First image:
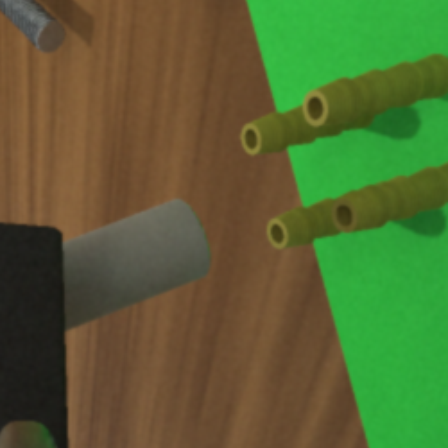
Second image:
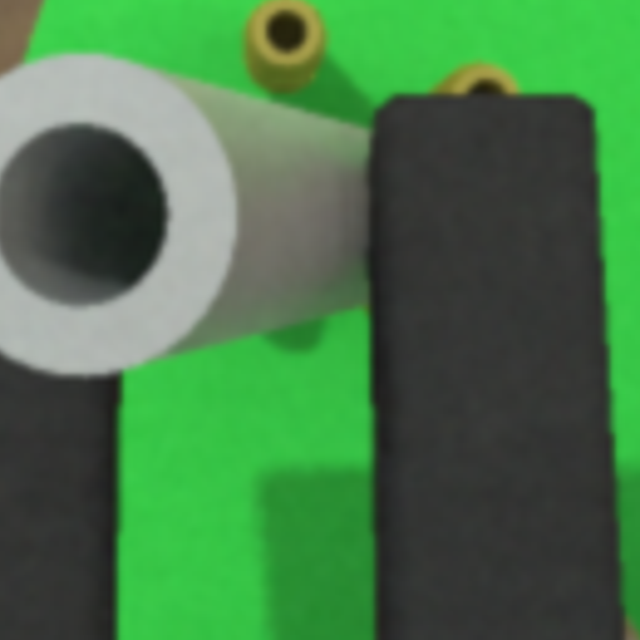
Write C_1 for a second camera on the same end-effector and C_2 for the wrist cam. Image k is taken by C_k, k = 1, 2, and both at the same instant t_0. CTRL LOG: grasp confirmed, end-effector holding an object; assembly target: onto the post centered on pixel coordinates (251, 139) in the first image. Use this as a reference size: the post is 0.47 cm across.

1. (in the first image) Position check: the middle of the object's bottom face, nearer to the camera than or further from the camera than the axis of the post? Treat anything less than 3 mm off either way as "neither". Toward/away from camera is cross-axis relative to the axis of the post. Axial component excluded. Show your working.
Leading end at [191, 237], post at [251, 139]
Gap along the axis ≈ 14.2 mm
Pushed straight on, it lands at [300, 204]
Its miss has a component of 33.4 px nearer to the camera
Scale that way ≈ 5.66 px/mm
Offset = 33.4 / 5.66 = 5.9 mm
Final answer: Nearer

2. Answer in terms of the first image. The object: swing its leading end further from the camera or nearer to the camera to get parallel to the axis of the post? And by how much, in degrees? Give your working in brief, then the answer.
Leading end at [191, 237]
10 mm back along its center line: [105, 271]
If it were straight, that would be at [109, 262]
The difference has a component of 7.3 px further from the camera
At about 4.05 px/mm, that's 7.3 / 4.05 = 1.8 mm
Its back end leans asin(1.8 / 10) = 10° that way, so its leading end points nearer to the camera
Final answer: Further, 10 degrees

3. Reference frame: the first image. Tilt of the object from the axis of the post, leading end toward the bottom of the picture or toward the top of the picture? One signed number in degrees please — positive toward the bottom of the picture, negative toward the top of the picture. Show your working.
Leading end at [191, 237]
10 mm back along its center line: [105, 271]
If it were straight, that would be at [109, 262]
The difference has a component of 7.9 px toward the bottom of the picture
At about 9.57 px/mm, that's 7.9 / 9.57 = 0.8 mm
Its back end leans asin(0.8 / 10) = 5° that way, so its leading end points toward the top of the picture
Final answer: -5
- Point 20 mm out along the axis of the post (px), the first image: [100, 180]
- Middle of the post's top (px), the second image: [286, 31]
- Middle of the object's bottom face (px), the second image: [337, 217]
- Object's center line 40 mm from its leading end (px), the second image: [127, 215]
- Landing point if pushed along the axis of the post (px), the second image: [326, 220]
